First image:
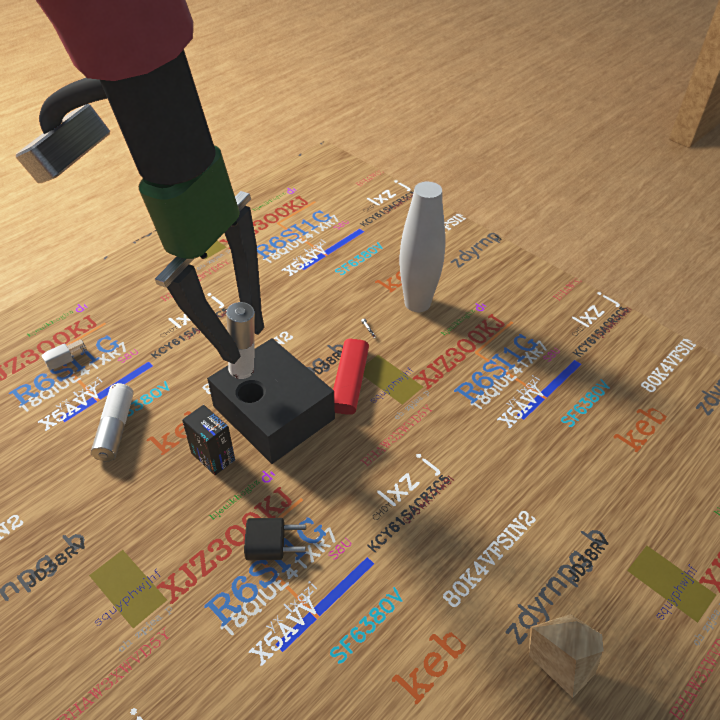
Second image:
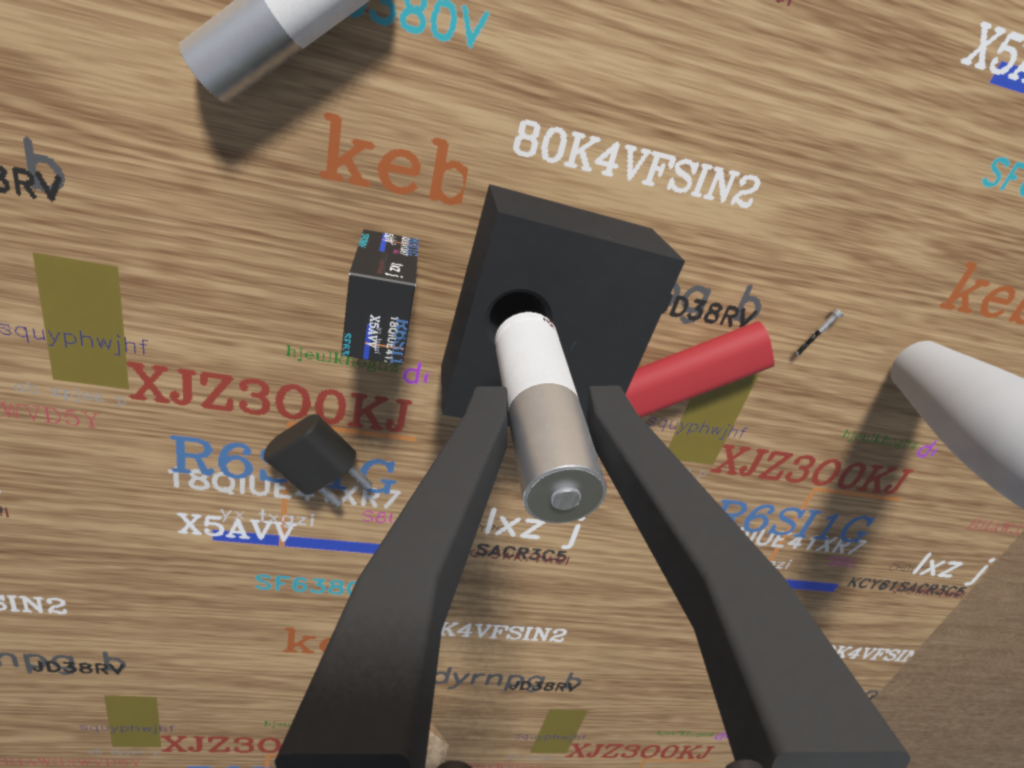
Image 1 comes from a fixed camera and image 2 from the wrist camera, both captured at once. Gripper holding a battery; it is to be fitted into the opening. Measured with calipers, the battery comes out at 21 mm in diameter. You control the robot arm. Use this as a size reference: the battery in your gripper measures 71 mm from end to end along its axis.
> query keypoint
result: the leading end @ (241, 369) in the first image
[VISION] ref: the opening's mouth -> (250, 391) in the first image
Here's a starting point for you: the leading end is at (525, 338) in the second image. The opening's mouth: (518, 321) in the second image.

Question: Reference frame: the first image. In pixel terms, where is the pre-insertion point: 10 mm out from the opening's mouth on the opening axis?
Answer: (249, 383)
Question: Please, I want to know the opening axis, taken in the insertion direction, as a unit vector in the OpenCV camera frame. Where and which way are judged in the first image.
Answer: [-0.01, 0.67, 0.74]
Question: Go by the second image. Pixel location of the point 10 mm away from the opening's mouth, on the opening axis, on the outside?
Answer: (521, 332)
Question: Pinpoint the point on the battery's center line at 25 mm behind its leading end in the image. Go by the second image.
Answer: (537, 384)
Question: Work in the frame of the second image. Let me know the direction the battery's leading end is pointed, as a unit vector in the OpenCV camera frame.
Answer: [-0.12, -0.61, 0.78]
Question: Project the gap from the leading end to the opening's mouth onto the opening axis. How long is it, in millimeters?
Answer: 25.9 mm
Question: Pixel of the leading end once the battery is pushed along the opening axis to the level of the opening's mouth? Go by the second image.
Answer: (516, 307)
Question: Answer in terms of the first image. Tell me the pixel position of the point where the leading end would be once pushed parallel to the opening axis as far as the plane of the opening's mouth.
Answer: (244, 389)
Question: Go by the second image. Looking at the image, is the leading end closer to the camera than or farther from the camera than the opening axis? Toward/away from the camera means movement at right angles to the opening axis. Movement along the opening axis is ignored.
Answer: Closer
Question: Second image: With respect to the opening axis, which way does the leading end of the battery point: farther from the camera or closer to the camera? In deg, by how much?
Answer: 6.4 deg closer
